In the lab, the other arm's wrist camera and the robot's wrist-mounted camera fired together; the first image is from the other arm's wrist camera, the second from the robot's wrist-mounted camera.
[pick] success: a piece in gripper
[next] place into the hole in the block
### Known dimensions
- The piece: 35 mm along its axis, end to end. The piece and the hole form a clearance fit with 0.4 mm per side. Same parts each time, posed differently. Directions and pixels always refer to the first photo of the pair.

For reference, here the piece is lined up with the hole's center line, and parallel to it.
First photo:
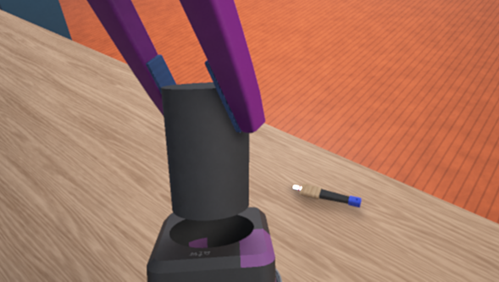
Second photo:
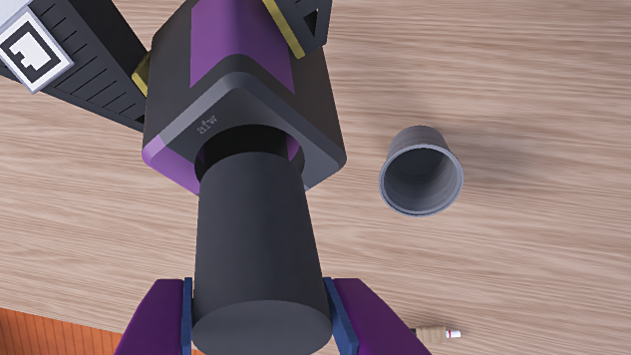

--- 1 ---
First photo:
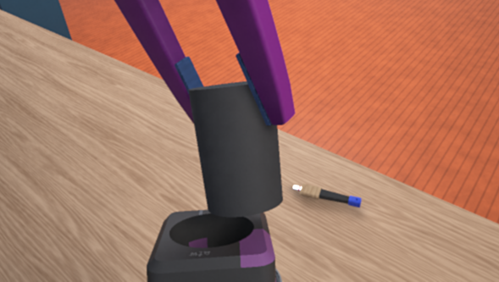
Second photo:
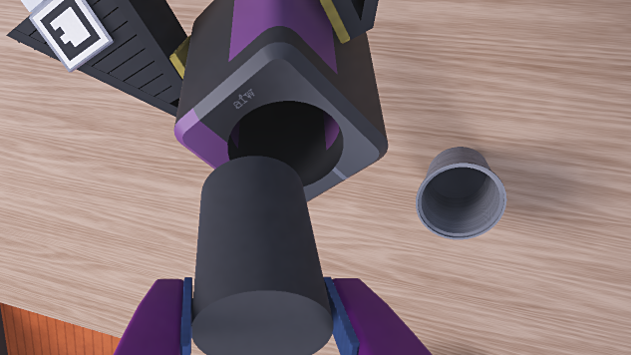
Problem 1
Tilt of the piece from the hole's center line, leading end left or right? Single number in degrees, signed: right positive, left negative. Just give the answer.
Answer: 4

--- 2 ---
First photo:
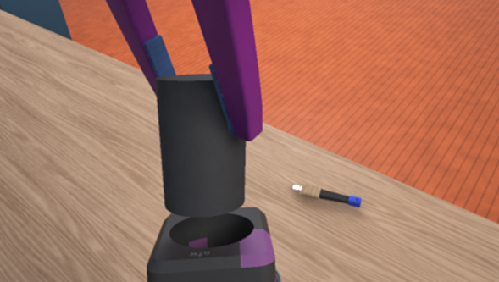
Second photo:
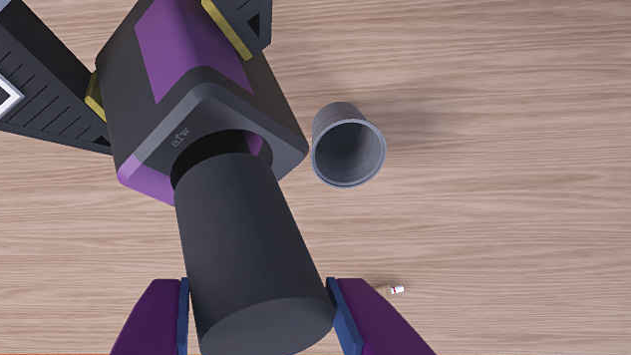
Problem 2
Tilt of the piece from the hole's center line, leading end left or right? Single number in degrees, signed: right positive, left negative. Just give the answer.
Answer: -1
